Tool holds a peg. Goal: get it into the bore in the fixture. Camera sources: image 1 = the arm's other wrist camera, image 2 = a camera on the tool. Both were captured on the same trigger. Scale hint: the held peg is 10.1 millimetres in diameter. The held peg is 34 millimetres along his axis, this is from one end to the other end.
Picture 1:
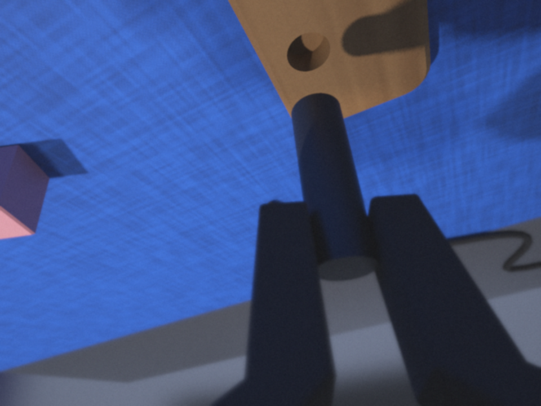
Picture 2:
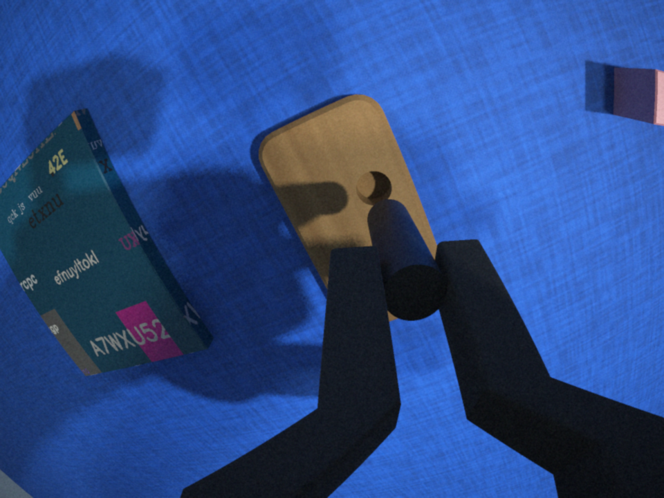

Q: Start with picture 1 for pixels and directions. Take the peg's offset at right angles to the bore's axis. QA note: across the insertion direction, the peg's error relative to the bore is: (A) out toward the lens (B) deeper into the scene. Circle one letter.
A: A
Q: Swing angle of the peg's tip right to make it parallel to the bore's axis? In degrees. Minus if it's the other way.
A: -3.4
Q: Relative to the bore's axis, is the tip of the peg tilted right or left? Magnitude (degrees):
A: 3.4 degrees right
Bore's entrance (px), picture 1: (308, 52)
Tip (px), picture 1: (315, 112)
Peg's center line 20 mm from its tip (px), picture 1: (331, 193)
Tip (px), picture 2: (388, 219)
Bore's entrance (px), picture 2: (373, 188)
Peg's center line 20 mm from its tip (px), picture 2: (401, 254)
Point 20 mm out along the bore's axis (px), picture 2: (376, 210)
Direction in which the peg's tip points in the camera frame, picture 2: [0.01, -0.40, 0.92]
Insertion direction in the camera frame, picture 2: [0.07, -0.42, 0.90]
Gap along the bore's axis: 22 mm
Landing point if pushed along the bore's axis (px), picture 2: (383, 193)
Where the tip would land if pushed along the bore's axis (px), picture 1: (297, 48)
